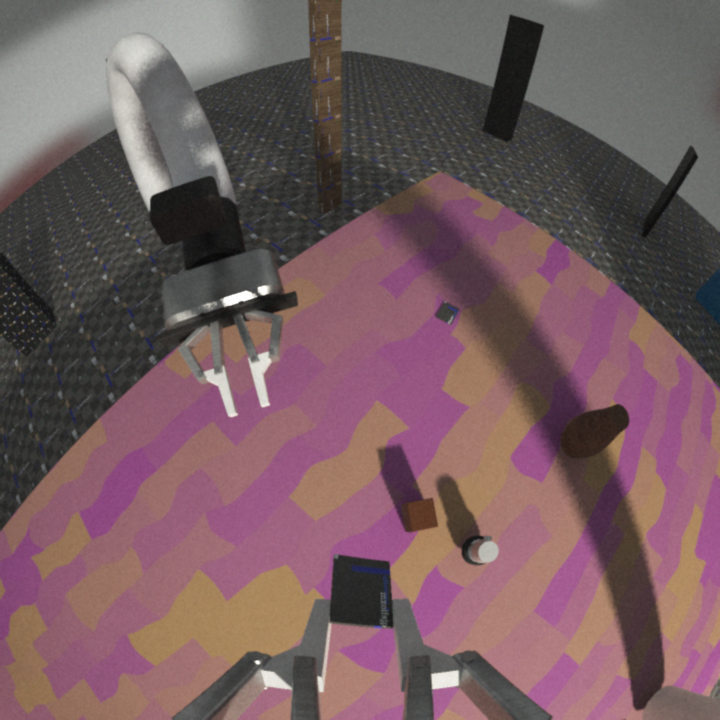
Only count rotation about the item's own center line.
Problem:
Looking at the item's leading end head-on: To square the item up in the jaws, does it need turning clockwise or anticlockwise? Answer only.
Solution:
clockwise

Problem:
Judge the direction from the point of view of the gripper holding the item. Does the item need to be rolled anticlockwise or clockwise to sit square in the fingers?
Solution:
anticlockwise
